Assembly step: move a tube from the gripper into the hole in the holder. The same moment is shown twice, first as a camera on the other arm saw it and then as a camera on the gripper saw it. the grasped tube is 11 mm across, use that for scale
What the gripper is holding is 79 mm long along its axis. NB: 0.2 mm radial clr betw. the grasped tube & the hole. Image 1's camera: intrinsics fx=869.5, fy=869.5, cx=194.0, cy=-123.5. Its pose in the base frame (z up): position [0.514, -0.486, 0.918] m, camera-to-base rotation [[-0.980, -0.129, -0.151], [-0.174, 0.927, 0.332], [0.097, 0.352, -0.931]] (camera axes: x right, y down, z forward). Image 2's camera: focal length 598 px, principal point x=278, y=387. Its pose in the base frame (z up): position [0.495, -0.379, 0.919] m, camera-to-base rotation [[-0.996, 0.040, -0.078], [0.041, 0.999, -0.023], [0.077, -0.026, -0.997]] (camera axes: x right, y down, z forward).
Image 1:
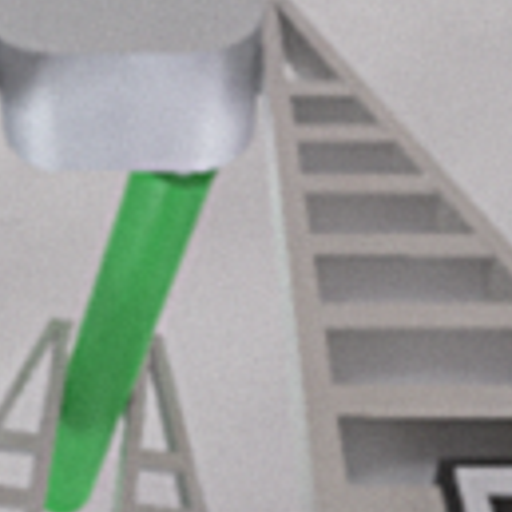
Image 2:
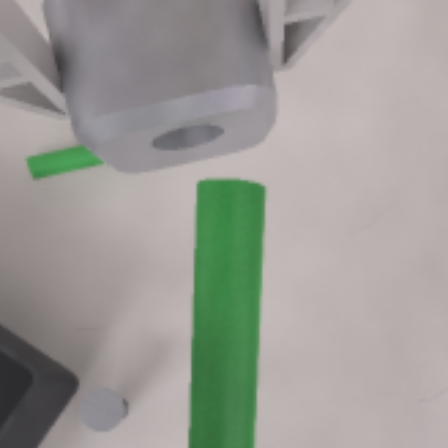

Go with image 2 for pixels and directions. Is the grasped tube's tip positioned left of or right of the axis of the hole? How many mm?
5.0 mm right
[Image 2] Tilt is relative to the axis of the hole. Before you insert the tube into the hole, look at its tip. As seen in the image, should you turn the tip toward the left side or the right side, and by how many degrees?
The left side, 15 degrees
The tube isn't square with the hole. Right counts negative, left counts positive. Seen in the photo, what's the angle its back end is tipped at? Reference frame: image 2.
15°
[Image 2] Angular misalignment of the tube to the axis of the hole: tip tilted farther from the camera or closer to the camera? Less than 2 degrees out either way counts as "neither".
neither
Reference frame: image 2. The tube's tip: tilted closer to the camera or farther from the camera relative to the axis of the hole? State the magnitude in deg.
1 degree farther
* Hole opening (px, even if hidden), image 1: x=138, y=116
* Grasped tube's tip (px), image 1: x=178, y=154
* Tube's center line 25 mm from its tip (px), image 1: x=135, y=277
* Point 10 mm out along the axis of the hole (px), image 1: x=140, y=172
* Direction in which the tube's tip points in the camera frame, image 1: [0.26, -0.85, -0.45]
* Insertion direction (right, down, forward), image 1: [0.00, -0.87, -0.50]
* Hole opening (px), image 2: x=187, y=138
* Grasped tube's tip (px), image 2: x=231, y=186
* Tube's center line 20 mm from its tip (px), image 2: x=226, y=313
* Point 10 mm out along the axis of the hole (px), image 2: x=202, y=203
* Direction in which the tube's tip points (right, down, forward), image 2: [0.05, -0.99, -0.11]
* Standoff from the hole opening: 8.2 mm
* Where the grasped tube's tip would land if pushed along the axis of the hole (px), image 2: x=219, y=133
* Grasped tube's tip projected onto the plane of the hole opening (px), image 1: x=178, y=108
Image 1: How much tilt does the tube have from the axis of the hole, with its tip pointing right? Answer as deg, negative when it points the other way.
15
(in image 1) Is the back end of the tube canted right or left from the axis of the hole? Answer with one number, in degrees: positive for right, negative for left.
-15
